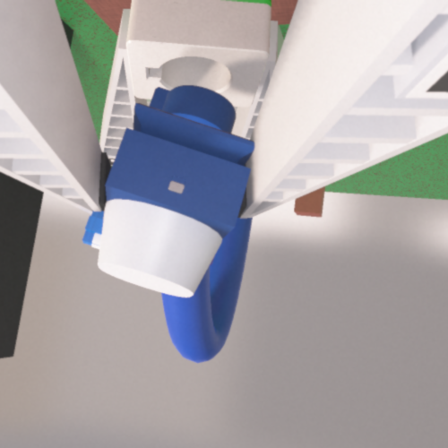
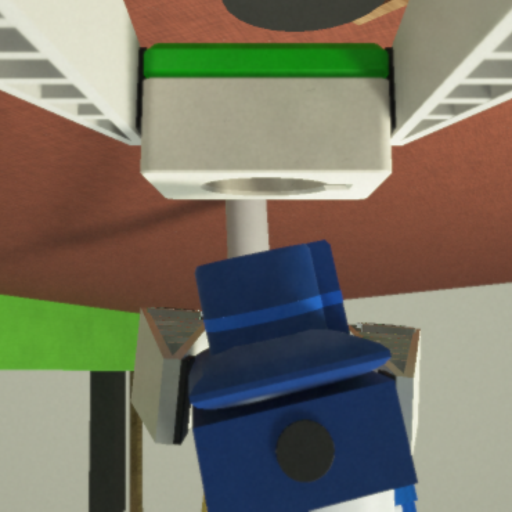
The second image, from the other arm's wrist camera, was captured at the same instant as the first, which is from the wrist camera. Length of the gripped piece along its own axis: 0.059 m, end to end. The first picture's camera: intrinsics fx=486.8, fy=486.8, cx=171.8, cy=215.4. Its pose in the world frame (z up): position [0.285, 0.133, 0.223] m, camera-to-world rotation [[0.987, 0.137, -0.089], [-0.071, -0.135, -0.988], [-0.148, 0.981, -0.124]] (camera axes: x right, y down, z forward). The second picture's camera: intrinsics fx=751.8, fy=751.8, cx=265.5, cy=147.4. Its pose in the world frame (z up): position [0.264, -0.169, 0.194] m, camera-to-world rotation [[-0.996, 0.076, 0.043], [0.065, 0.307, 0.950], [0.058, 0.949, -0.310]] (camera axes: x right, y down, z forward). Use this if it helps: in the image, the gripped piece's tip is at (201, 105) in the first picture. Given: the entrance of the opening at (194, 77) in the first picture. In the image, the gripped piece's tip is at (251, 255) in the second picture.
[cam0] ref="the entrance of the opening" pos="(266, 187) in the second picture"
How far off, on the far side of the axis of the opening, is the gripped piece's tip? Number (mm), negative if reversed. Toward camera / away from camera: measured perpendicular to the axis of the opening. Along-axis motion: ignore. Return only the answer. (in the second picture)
+5.7
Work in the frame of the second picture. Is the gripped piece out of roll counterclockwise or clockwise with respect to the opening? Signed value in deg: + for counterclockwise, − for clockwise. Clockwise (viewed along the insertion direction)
-5.6
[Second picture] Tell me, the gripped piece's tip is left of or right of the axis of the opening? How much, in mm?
Left, 2.9 mm
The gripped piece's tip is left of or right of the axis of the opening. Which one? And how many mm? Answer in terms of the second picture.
Left, 2.9 mm
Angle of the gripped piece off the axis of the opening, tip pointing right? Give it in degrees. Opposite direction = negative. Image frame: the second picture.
-12.0
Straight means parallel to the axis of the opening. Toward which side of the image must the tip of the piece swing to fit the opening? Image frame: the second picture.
Right
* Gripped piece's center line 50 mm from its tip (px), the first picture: (154, 250)
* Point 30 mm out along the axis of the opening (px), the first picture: (187, 160)
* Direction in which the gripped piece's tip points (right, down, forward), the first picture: [0.29, -0.92, 0.26]
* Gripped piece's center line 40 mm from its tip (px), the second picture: (293, 460)
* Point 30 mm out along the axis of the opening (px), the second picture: (266, 344)
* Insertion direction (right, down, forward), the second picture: [0.00, -0.98, 0.19]
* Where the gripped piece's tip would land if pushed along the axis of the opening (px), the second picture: (251, 191)
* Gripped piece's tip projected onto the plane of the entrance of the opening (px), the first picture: (204, 69)
